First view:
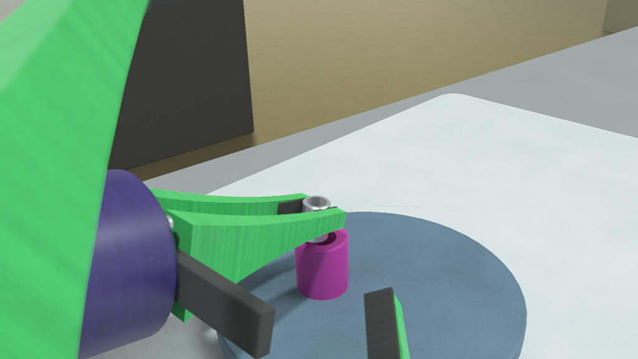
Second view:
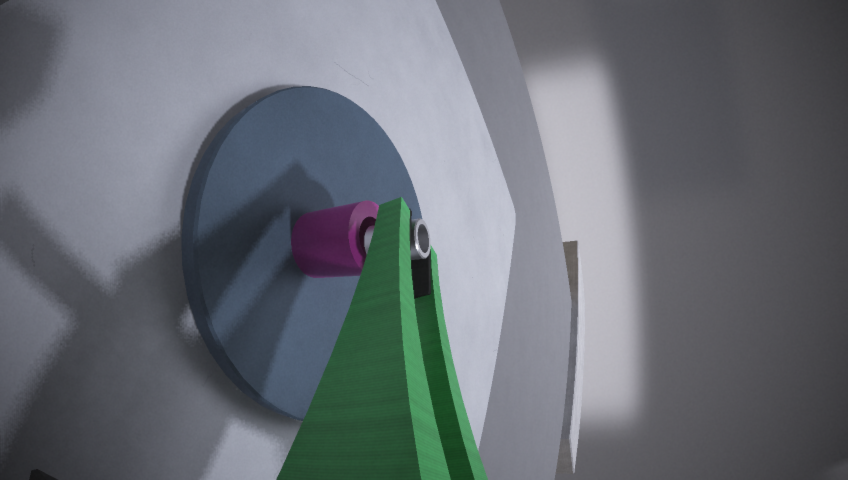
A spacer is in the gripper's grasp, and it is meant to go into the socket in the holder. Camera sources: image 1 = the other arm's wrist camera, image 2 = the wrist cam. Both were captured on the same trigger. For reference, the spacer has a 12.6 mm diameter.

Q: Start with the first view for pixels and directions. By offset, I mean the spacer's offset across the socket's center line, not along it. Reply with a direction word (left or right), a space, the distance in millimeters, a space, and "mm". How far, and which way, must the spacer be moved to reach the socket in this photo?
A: right 3.2 mm
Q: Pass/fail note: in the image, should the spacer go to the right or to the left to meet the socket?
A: To the right
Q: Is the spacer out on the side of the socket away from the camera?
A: No
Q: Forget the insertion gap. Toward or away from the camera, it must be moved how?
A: Away from the camera
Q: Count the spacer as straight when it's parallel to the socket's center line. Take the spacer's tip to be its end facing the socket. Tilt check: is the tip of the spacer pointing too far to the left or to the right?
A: left
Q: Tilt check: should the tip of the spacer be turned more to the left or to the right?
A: right
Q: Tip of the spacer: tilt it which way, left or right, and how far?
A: 6° to the right
